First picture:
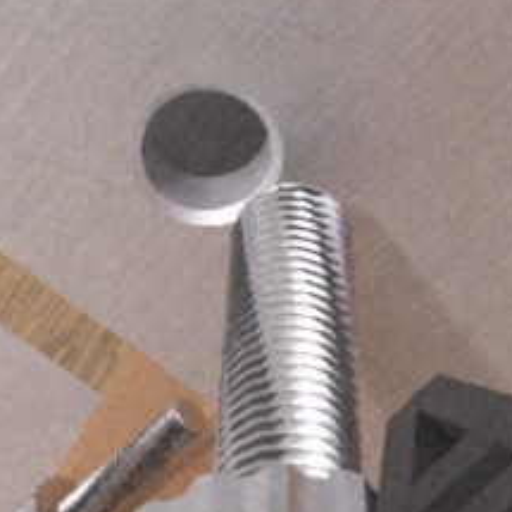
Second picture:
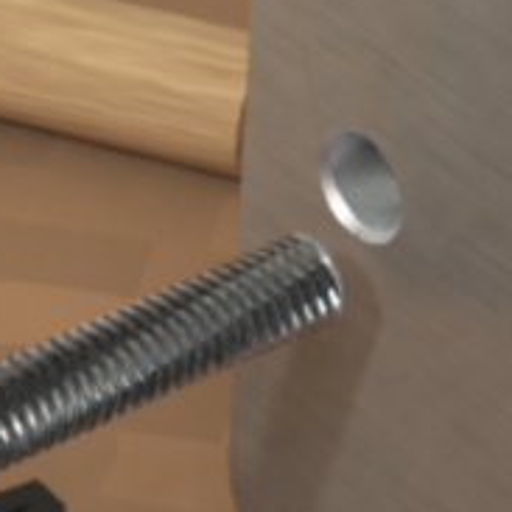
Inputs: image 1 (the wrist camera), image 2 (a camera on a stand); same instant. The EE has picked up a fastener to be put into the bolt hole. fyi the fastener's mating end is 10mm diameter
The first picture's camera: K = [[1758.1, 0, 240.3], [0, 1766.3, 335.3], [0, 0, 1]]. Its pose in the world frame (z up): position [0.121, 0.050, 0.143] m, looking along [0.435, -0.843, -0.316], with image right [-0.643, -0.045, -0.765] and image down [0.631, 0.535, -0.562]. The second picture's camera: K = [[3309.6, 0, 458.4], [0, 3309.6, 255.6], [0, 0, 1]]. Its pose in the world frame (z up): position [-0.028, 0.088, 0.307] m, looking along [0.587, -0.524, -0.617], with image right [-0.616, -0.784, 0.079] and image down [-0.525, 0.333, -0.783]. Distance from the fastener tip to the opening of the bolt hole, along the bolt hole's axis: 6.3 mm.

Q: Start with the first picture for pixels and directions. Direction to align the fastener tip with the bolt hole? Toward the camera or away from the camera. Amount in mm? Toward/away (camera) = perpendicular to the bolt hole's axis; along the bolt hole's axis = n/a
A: toward, 4.3 mm
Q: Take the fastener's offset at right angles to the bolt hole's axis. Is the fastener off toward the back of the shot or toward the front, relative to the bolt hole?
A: Toward the back
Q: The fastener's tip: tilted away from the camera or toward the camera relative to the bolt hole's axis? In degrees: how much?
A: toward, 3 deg
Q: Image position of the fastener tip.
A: [291, 235]
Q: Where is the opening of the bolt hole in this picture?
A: [206, 155]
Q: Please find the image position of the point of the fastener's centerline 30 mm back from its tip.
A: [288, 453]
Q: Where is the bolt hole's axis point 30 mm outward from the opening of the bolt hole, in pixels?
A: [198, 333]
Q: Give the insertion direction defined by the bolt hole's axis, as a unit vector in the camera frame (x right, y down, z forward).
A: [0.00, -0.49, 0.87]
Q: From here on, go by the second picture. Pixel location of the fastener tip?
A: [314, 277]
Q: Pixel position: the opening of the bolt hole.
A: [358, 185]
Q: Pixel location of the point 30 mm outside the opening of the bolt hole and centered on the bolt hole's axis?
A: [120, 297]
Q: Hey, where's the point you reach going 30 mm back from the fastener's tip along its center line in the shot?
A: [64, 387]
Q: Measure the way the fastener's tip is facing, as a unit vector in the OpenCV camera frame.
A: [0.78, -0.34, 0.53]
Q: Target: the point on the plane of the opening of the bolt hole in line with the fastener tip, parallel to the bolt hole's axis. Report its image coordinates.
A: [362, 254]
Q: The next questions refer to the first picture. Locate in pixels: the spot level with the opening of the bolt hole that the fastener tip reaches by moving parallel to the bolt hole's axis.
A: [290, 202]
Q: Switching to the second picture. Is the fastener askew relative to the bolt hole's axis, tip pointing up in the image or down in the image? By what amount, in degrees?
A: down, 2 deg
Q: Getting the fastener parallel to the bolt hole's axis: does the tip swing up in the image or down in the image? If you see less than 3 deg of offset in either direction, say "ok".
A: ok
